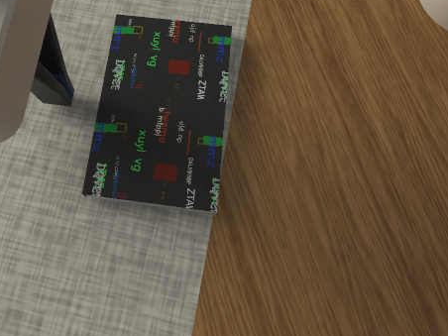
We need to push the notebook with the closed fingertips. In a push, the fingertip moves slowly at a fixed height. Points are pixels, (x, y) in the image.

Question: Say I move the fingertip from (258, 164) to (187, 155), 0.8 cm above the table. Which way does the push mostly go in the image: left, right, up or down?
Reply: left

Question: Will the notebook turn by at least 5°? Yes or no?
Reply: Yes
